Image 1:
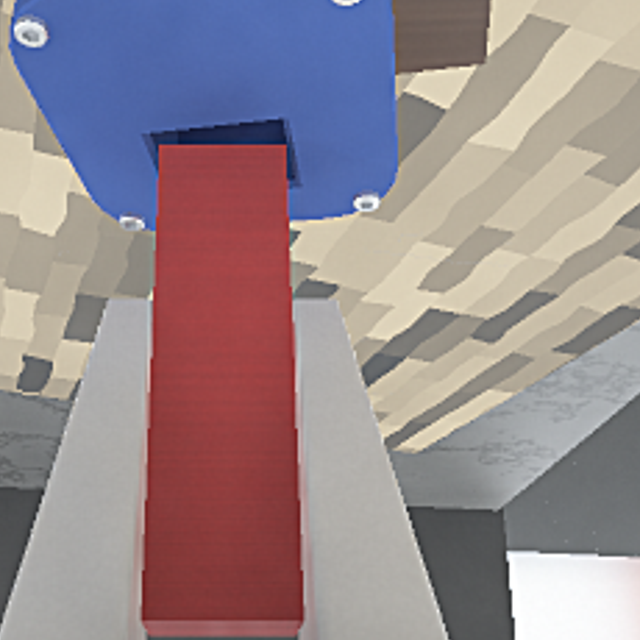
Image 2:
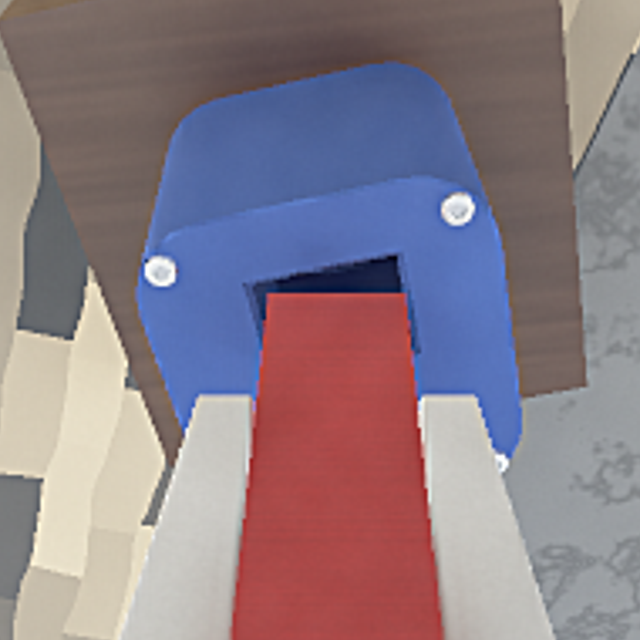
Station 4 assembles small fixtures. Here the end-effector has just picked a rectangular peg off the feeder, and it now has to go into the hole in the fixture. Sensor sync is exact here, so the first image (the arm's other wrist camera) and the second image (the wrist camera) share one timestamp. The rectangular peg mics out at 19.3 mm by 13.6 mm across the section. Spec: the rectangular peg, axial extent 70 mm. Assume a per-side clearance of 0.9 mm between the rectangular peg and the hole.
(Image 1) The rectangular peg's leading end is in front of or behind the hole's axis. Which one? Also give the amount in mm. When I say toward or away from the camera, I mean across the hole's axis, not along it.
0.9 mm in front
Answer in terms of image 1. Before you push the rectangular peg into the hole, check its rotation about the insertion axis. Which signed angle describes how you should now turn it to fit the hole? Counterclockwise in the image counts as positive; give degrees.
+11.7°
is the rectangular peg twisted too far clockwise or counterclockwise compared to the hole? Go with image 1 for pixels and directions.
clockwise
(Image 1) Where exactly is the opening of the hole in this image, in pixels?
(224, 161)
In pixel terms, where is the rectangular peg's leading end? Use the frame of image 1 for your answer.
(222, 172)
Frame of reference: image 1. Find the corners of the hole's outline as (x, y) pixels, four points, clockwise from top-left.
(148, 137), (282, 123), (295, 184), (173, 195)
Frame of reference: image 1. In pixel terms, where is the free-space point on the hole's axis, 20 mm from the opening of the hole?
(219, 267)
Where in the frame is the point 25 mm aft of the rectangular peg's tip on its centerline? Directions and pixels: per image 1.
(222, 311)
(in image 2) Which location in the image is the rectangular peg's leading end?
(336, 335)
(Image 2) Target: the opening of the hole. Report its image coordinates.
(334, 319)
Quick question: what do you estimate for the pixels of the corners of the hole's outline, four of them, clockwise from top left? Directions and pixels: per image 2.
(251, 288), (396, 257), (414, 349), (277, 376)
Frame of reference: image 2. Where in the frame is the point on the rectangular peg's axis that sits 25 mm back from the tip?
(336, 437)
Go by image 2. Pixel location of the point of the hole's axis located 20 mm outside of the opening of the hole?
(340, 395)
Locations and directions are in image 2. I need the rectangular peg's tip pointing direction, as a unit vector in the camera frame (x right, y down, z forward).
[0.00, -0.61, 0.79]
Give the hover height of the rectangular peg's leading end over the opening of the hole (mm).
2.9
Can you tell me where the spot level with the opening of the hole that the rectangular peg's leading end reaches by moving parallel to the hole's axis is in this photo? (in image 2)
(336, 325)
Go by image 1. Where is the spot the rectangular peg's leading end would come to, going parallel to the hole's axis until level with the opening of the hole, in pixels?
(223, 158)
